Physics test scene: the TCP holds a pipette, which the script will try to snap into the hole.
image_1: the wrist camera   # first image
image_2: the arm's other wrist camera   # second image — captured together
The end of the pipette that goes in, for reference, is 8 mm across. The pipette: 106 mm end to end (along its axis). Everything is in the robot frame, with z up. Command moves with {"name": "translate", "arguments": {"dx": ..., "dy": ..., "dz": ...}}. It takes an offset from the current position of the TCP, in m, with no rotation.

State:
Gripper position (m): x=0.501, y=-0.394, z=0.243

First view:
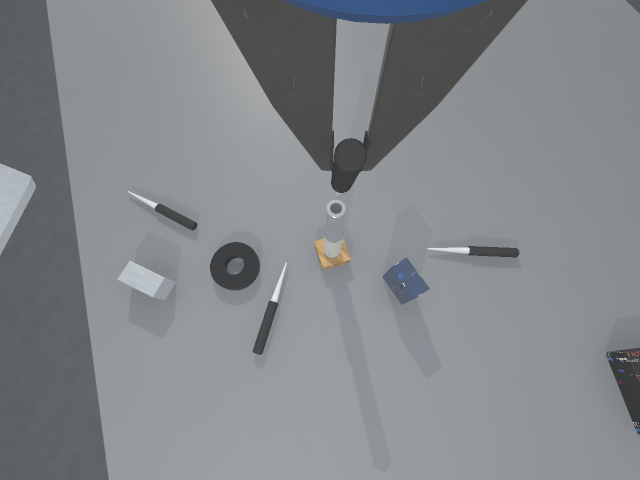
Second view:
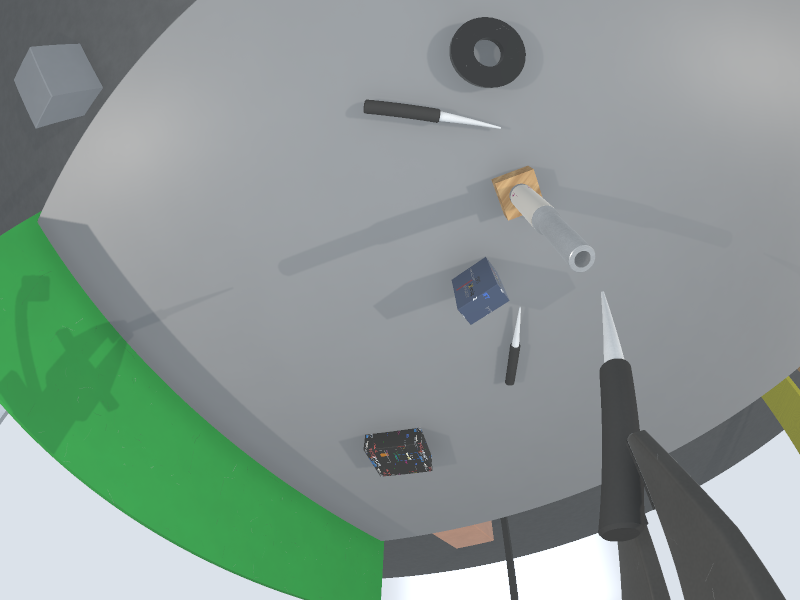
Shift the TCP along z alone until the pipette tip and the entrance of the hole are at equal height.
{"name": "translate", "arguments": {"dx": 0.000, "dy": 0.000, "dz": -0.033}}
